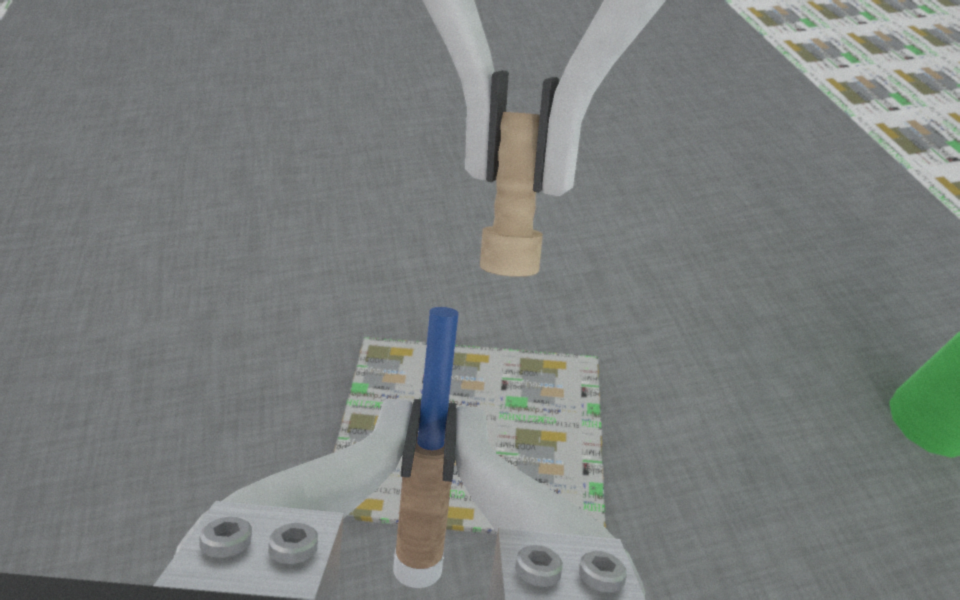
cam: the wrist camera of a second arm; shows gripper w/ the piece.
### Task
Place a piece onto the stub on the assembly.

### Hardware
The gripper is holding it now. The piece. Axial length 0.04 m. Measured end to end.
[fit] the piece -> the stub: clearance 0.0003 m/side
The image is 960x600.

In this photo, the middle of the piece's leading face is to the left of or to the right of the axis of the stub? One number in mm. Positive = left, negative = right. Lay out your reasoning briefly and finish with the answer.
Leading end at (509, 268), stub at (444, 311)
Gap along the axis ≈ 2.9 mm
Pushed straight on, it lands at (507, 279)
Its miss has a component of 58.5 px right
Scale that way ≈ 4.06 px/mm
Offset = 58.5 / 4.06 = 14.4 mm
=> -14.4
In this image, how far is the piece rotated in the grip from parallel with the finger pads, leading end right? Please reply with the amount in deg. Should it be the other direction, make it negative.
+4
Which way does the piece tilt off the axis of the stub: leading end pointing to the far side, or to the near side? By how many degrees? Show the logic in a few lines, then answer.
If it were straight, the piece would be seen about 75° from end-on
It's seen about 76° from end-on
Its tail end leans 76 - 75 = 1° to the far side, so its leading end points to the near side
=> 1 degree to the near side
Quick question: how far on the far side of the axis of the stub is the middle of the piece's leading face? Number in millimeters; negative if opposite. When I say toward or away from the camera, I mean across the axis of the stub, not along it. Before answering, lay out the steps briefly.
Leading end at (509, 268), stub at (444, 311)
Gap along the axis ≈ 2.9 mm
Pushed straight on, it lands at (507, 279)
Its miss has a component of 39.6 px to the far side
Scale that way ≈ 1.26 px/mm
Offset = 39.6 / 1.26 = 31.4 mm
=> +31.4
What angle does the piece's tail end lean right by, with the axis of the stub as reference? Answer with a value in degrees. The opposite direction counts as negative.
-2
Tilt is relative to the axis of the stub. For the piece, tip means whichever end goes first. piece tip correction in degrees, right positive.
-2
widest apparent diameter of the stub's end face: 29 px
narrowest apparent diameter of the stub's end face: 10 px
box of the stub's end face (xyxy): [429, 306, 458, 317]
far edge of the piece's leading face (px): (508, 261)
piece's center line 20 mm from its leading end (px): (515, 194)
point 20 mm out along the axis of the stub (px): (453, 222)
